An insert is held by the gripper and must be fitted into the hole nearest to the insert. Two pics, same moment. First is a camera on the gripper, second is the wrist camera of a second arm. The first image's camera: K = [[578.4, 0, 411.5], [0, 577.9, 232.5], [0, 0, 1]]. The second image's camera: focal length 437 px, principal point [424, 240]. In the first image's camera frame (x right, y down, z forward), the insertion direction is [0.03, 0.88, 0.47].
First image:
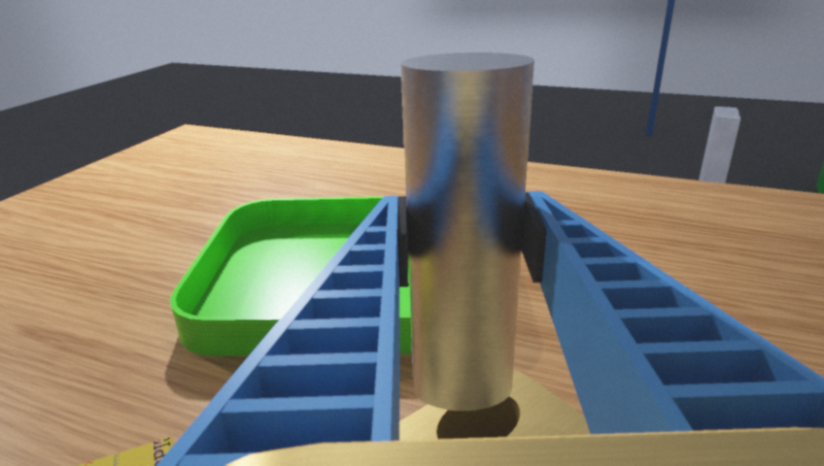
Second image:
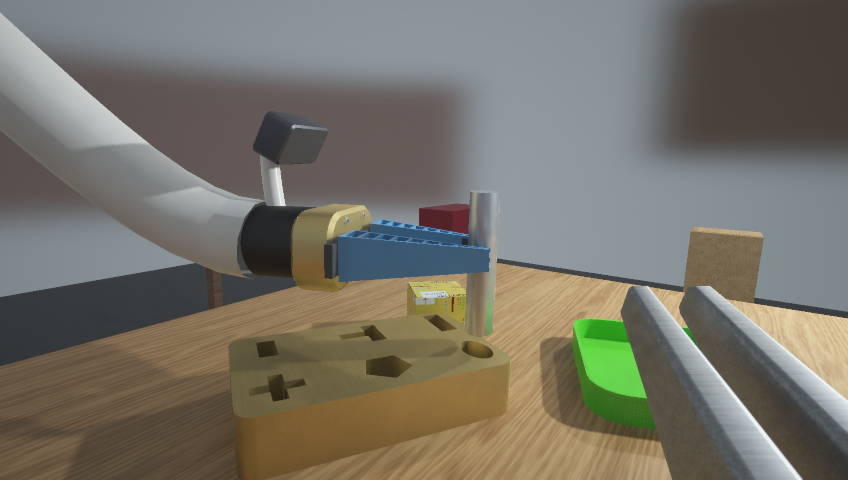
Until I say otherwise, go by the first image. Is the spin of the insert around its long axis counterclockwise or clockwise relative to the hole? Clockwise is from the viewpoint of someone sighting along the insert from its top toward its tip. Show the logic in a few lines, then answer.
Across its tip, its midline runs from [413, 388] to [511, 384]
Matched to the hole, that would run from [424, 409] to [497, 365]
So it's rolled about 37° clockwise
So: Clockwise
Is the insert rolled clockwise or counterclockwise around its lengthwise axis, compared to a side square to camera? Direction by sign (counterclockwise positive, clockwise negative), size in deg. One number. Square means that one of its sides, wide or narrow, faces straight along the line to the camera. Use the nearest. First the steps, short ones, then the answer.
Across its tip, its midline runs from [413, 388] to [511, 384]
Square to the camera, that would run from [414, 384] to [511, 388]
So it's rolled about 6° counterclockwise
So: 6
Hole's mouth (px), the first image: [479, 420]
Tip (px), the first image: [462, 386]
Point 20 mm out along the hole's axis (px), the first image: [480, 372]
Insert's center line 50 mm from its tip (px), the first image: [464, 246]
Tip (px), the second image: [478, 328]
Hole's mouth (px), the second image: [476, 349]
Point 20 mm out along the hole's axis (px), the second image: [477, 322]
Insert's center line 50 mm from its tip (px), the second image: [482, 261]
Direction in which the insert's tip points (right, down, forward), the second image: [-0.02, 0.98, 0.17]
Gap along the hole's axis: 13.7 mm
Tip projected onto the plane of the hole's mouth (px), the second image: [478, 346]
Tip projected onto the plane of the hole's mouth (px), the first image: [462, 418]
